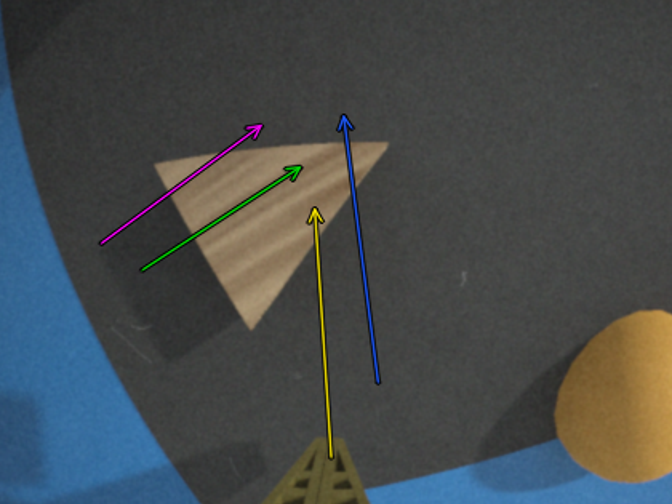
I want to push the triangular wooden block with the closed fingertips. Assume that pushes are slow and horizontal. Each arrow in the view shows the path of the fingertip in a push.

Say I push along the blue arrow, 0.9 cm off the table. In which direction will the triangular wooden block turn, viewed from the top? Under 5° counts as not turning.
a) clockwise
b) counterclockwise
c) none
b
